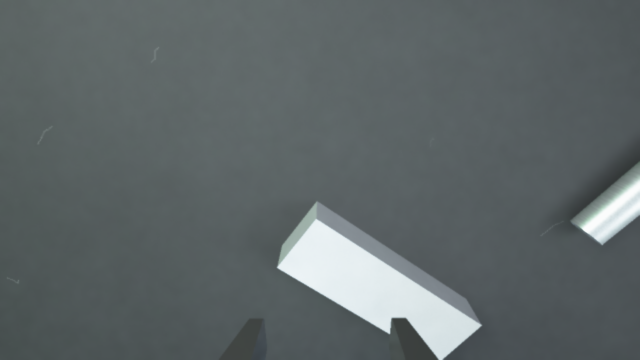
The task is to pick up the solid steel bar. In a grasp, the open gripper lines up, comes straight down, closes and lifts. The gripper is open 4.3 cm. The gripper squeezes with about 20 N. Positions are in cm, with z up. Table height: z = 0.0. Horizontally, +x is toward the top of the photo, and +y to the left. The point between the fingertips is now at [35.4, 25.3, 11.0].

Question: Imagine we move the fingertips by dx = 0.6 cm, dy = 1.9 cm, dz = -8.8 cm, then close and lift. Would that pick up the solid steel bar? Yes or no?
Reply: No
